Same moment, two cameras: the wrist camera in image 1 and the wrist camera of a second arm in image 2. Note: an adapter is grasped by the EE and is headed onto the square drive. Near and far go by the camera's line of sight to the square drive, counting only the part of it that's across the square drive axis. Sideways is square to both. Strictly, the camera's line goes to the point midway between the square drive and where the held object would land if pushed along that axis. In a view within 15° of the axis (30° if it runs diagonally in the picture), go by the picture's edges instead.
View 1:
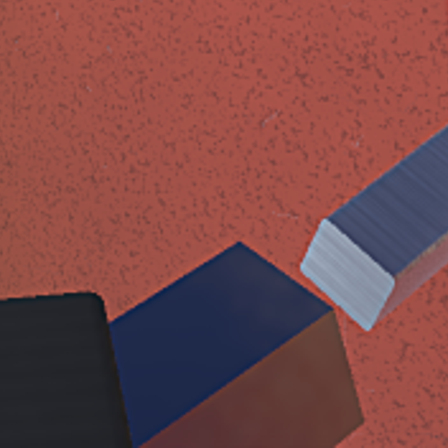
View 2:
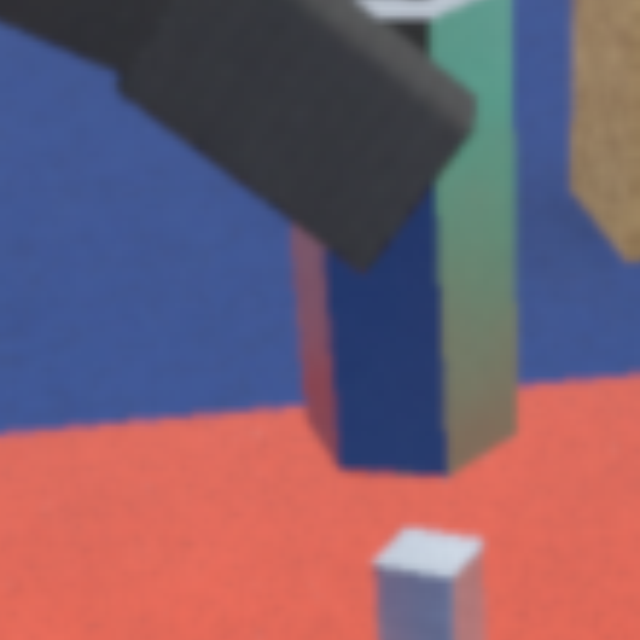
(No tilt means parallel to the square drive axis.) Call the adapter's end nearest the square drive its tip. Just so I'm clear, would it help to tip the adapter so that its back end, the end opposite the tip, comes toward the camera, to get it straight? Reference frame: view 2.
No
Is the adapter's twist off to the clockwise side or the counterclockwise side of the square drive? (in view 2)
counterclockwise
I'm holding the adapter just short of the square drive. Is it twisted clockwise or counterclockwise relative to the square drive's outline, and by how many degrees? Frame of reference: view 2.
Counterclockwise, 12 degrees.
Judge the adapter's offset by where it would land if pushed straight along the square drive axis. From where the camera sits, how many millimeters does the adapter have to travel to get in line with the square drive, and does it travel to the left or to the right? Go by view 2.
1.4 mm, to the right
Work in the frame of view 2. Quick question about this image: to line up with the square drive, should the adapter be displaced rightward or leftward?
It should be displaced rightward.
